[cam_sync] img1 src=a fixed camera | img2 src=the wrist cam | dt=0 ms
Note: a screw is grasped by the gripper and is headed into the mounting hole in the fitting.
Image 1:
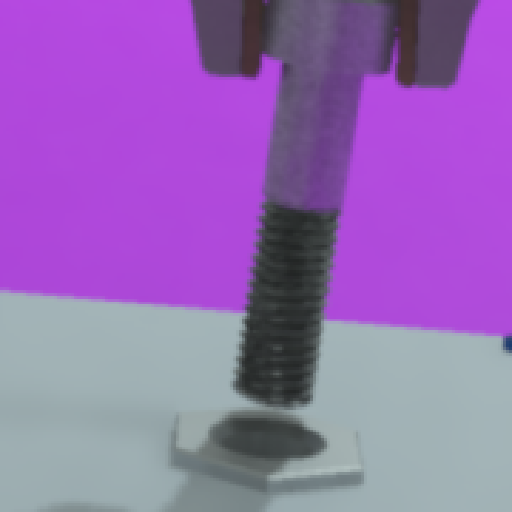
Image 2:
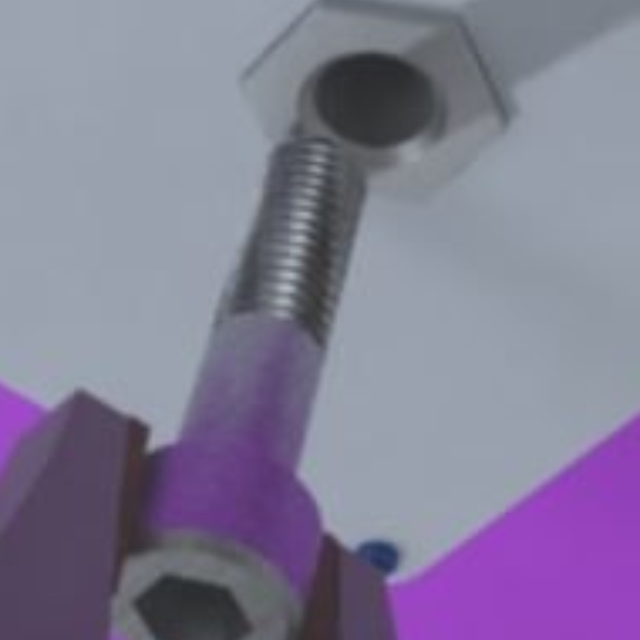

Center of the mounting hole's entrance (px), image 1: (267, 438)
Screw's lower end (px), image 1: (271, 394)
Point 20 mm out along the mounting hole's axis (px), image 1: (278, 271)
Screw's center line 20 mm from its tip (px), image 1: (296, 234)
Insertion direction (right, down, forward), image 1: [-0.04, 0.99, 0.11]
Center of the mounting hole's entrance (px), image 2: (372, 110)
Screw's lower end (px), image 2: (315, 175)
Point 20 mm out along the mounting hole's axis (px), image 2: (352, 264)
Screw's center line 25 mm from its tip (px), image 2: (262, 363)
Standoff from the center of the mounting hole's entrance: 2.8 mm
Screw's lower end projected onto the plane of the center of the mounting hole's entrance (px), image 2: (319, 155)
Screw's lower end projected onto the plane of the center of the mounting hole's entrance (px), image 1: (270, 417)
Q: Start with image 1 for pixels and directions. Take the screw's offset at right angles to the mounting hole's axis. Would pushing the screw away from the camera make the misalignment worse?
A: Yes
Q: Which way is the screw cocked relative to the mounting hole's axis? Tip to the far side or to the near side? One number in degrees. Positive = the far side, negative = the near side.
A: 0
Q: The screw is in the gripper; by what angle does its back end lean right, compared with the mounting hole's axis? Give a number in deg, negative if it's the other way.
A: 5
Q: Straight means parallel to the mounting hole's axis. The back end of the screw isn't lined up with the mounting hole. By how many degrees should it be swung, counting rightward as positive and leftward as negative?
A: -5°
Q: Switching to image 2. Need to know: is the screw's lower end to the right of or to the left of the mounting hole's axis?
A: Left
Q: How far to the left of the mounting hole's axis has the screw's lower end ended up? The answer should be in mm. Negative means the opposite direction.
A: 4.3
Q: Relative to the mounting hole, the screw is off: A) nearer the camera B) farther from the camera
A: B
